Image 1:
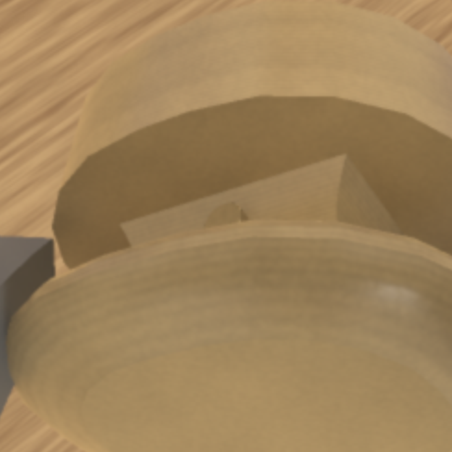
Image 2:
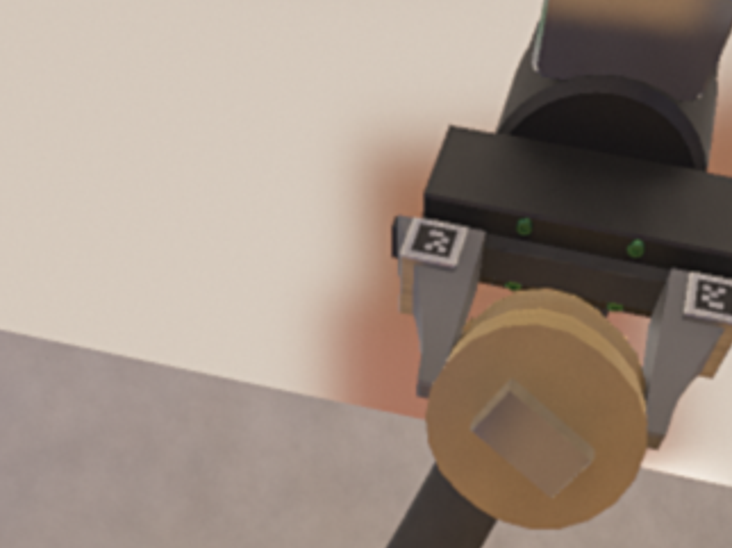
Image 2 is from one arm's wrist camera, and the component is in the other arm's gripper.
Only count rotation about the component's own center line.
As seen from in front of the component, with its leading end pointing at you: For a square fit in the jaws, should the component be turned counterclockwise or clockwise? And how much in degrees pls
Counterclockwise, 29.1 degrees

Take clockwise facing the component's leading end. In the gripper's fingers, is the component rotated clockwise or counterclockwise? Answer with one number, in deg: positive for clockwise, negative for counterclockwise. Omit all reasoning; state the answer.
29.1

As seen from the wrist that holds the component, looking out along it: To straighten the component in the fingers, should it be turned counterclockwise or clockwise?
Clockwise
